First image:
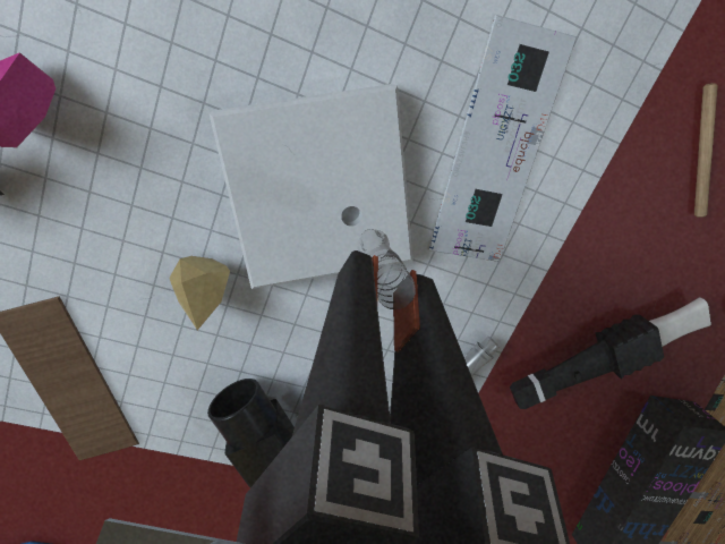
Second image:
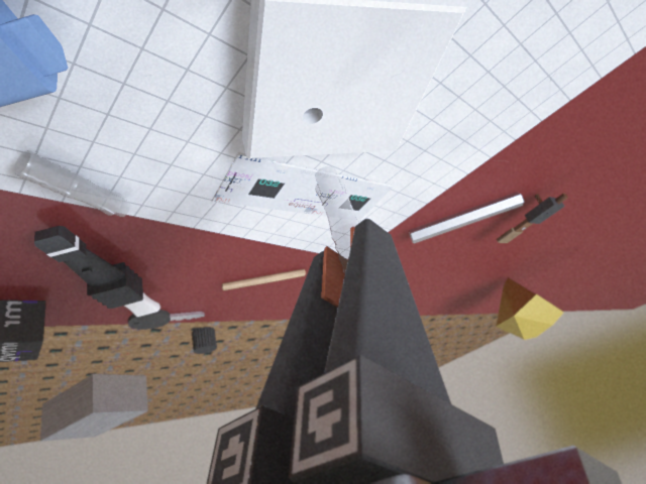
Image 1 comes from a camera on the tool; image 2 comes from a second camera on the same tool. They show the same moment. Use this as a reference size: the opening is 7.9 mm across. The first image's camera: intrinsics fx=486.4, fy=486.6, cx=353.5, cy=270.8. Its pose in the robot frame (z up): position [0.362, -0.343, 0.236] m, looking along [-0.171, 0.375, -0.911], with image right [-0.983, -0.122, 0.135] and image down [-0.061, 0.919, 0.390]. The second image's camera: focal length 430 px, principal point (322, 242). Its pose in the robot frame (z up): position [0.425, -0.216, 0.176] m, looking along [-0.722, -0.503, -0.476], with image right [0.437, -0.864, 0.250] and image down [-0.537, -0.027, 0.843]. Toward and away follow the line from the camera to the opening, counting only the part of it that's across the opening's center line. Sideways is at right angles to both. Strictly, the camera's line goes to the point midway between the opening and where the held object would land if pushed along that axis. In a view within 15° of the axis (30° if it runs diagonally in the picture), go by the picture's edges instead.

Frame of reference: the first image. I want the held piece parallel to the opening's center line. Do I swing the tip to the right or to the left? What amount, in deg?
0°

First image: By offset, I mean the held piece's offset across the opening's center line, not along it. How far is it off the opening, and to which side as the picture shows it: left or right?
3 mm to the right

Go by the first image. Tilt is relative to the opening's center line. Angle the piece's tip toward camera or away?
toward

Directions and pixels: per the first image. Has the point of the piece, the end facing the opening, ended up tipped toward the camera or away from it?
Away from it

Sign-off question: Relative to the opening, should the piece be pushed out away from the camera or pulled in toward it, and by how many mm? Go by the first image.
In toward the camera, 2 mm
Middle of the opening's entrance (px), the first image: (351, 216)
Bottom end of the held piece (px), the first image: (370, 239)
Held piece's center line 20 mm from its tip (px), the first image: (380, 260)
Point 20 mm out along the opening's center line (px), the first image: (359, 232)
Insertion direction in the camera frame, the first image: [-0.13, -0.39, 0.91]
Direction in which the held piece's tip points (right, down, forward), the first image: [-0.12, -0.37, 0.92]
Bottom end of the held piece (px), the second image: (325, 173)
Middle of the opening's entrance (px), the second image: (312, 116)
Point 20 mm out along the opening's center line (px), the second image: (326, 155)
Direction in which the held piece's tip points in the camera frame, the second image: [-0.28, -0.83, 0.48]
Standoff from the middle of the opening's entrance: 25 mm
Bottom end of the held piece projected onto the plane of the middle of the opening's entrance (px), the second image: (308, 122)
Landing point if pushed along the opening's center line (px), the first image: (359, 217)
